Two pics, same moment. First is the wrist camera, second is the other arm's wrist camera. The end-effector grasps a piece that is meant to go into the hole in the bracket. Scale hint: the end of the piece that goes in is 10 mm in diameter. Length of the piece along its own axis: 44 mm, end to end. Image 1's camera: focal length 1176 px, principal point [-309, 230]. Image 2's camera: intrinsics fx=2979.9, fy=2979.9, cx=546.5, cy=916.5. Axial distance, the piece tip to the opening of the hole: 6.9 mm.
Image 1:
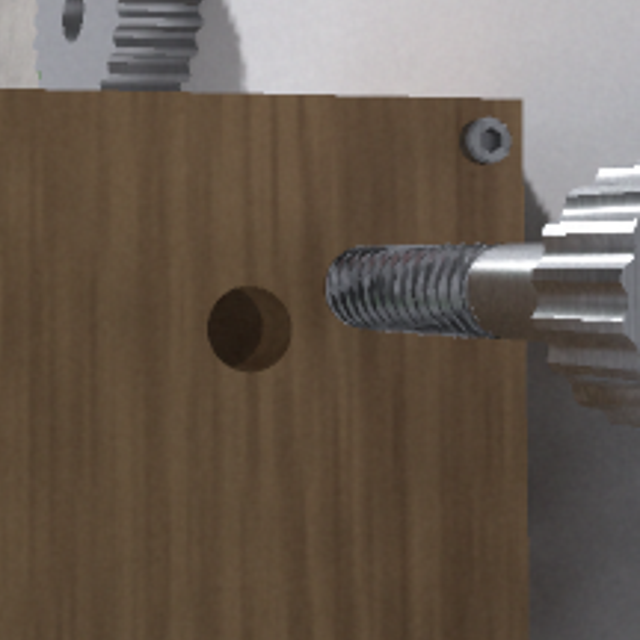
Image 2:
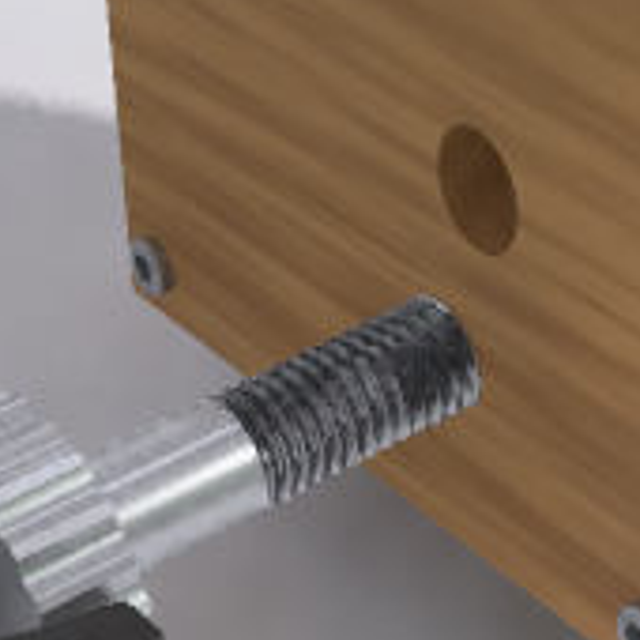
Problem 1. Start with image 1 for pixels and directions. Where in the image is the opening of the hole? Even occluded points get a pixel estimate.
[249, 329]

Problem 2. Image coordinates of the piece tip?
[359, 287]

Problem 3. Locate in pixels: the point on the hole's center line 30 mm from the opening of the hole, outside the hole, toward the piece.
[411, 344]

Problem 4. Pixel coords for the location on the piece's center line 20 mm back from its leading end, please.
[500, 291]

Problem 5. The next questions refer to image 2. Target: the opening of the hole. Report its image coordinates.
[477, 190]

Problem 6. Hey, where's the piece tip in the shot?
[448, 349]

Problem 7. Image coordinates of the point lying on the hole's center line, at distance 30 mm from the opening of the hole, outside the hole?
[159, 304]

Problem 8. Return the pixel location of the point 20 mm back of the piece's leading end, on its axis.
[242, 451]

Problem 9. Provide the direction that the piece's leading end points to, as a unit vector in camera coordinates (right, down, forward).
[0.79, -0.47, 0.39]

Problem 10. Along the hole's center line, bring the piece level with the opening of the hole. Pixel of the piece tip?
[517, 322]

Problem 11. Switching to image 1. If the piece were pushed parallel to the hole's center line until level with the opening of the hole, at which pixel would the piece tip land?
[324, 286]

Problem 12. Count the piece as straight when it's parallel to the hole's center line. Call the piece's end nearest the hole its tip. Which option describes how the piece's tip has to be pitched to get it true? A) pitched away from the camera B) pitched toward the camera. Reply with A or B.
A

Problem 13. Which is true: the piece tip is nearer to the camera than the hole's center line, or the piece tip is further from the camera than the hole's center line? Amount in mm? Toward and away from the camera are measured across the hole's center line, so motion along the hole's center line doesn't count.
9.3 mm further

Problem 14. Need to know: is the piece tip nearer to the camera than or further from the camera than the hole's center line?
Further

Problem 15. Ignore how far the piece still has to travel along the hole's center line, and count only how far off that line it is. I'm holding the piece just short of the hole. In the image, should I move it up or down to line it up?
down
